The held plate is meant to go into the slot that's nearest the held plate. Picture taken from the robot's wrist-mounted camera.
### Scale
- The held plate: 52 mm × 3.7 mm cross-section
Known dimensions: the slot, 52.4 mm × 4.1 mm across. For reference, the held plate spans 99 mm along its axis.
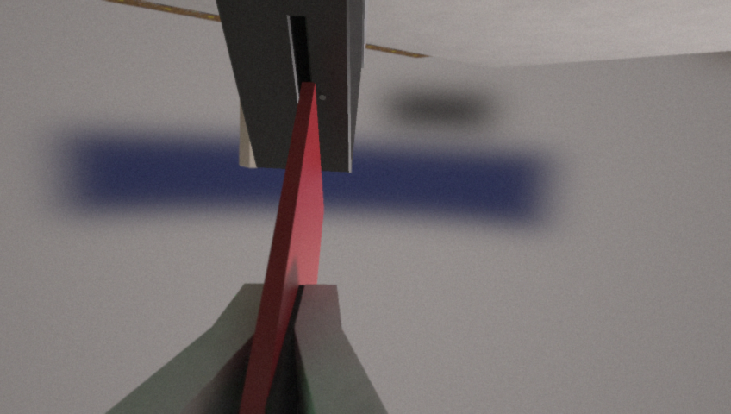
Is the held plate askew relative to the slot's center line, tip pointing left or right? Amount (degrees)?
Left, 1°
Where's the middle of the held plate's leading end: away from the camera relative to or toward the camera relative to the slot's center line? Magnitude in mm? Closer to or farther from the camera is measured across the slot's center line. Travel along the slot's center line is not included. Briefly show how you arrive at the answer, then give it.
Tip at (314, 153), slot at (305, 95)
Gap along the axis ≈ 9.7 mm
Pushed straight in, it lands at (317, 132)
Its miss has a component of 33.6 px away from the camera
Scale that way ≈ 2.33 px/mm
Offset = 33.6 / 2.33 = 14.4 mm
=> Away, 14.4 mm
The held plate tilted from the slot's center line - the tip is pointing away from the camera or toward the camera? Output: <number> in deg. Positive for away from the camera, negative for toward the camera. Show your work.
If it were straight, the held plate would be seen about 47° from end-on
It's seen about 40° from end-on
Its back end leans 47 - 40 = 7° toward the camera, so its tip points away from the camera
=> 7
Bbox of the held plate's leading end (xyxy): [302, 82, 323, 209]
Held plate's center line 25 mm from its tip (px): (307, 209)
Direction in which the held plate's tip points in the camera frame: [0.01, -0.72, 0.70]
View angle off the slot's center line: 40°
